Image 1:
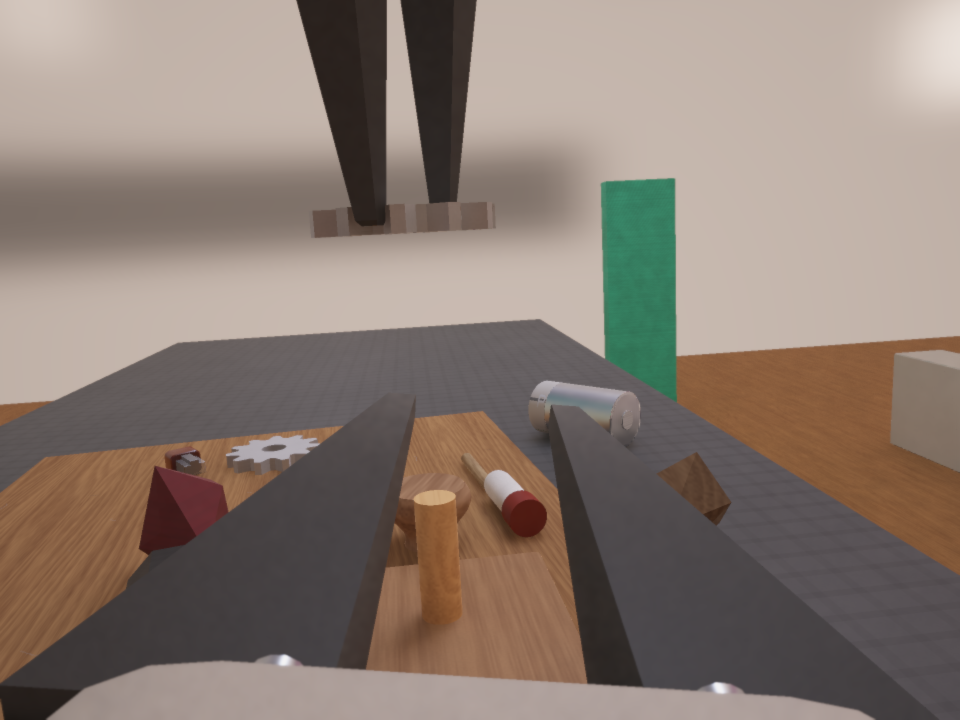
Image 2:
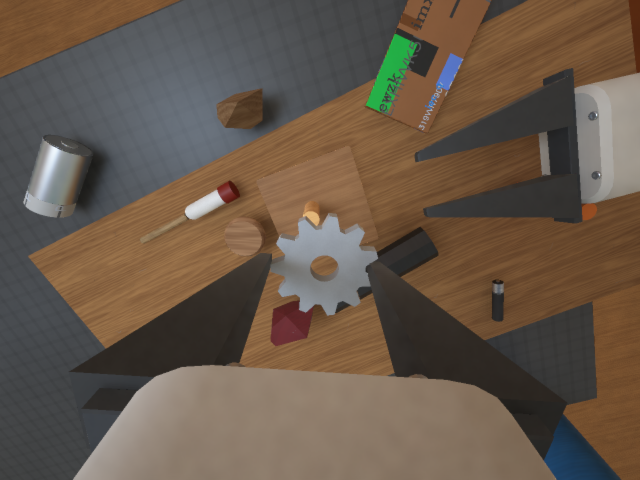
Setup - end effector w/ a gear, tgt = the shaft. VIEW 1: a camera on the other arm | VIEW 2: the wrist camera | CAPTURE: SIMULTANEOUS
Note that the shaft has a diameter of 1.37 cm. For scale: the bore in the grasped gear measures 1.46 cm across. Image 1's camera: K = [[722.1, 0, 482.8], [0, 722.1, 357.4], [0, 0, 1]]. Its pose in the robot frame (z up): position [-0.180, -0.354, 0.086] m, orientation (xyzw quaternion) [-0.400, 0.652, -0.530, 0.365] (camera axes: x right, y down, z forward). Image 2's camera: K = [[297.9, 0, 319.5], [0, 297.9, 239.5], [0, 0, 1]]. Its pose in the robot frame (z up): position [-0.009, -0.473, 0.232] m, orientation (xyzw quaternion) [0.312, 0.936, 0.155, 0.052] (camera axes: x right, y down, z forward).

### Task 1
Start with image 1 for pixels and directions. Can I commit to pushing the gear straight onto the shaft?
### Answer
No. Move the gear 0.004 m right and 0.009 m away from the camera. Then push it straight on.
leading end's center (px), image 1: (404, 233)
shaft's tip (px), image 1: (434, 497)
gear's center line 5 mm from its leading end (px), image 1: (403, 216)
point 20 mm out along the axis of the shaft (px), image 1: (430, 438)
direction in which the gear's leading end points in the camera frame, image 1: [0.05, 0.98, 0.17]
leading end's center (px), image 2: (324, 263)
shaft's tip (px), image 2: (310, 219)
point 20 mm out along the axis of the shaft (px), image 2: (310, 226)
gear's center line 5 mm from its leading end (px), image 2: (324, 266)
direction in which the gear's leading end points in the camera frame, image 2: [0.00, -0.32, 0.95]
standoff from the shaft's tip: 0.086 m
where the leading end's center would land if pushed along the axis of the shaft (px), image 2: (322, 220)
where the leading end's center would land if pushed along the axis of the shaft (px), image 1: (423, 508)
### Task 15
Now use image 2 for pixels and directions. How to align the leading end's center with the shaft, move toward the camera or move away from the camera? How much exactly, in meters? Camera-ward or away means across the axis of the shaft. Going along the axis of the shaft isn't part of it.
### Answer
0.000 m
